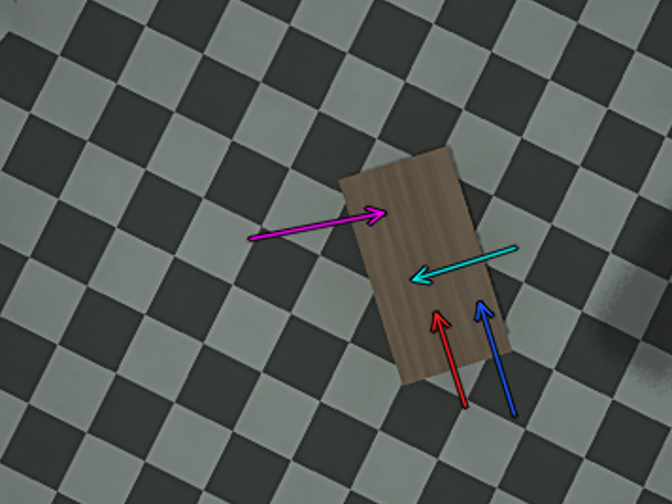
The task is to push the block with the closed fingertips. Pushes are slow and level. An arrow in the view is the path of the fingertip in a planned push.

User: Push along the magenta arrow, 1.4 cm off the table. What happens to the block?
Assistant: It slides, and turns clockwise by about 25° (seen from above).
